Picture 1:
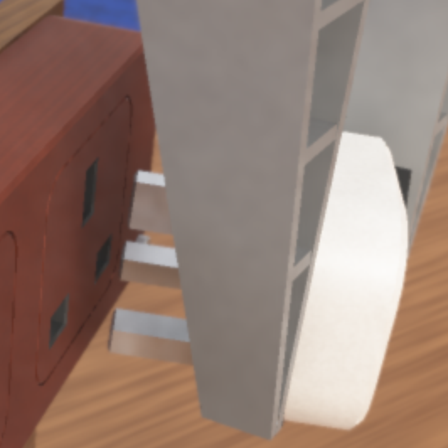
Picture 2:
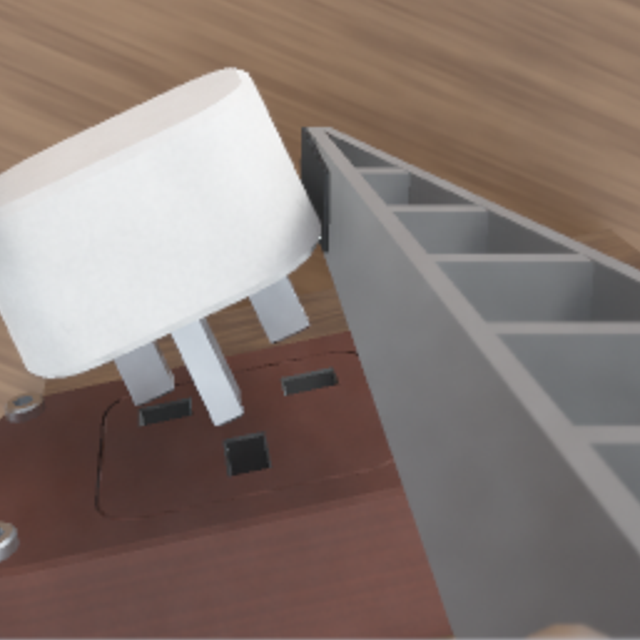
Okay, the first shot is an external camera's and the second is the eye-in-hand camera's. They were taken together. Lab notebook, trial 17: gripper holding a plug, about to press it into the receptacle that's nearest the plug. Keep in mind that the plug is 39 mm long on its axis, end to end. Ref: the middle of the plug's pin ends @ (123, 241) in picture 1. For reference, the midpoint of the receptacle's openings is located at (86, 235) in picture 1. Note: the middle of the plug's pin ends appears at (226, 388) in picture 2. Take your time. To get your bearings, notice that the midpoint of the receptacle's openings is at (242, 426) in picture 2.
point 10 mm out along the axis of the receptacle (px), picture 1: (147, 249)
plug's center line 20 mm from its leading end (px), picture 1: (250, 261)
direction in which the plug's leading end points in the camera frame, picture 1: [-0.99, -0.16, -0.02]
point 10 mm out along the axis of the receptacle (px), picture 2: (227, 359)
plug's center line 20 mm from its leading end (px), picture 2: (165, 260)
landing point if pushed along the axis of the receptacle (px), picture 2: (235, 427)
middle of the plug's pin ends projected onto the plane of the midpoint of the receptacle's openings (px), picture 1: (88, 233)
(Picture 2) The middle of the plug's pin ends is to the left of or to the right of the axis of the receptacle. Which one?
left
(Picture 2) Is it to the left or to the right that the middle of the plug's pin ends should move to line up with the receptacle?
right
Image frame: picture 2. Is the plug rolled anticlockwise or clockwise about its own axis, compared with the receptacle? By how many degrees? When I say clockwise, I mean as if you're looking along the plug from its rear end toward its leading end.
0.0 degrees
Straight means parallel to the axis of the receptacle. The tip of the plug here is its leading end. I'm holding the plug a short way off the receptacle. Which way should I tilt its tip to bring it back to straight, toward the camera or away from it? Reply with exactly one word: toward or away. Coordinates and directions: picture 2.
away
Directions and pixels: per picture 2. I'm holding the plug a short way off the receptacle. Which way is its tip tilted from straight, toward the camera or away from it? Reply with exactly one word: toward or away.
toward
